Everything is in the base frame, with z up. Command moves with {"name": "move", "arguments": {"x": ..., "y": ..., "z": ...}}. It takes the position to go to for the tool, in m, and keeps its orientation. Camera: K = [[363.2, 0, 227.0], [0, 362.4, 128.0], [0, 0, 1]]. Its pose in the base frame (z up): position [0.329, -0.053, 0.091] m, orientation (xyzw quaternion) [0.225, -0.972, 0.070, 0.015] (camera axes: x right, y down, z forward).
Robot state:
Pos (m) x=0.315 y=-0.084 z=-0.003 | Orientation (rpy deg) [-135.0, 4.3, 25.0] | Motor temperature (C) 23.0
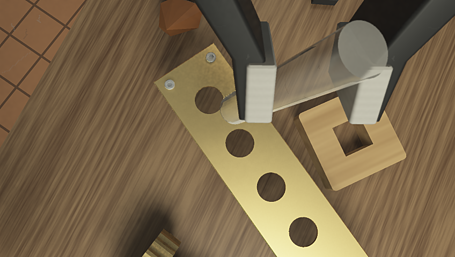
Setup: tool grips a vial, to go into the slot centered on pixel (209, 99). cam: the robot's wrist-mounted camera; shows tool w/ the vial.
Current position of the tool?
x=0.315 y=-0.084 z=-0.003
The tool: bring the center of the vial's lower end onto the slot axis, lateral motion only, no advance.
{"name": "move", "arguments": {"x": 0.327, "y": -0.088, "z": -0.003}}
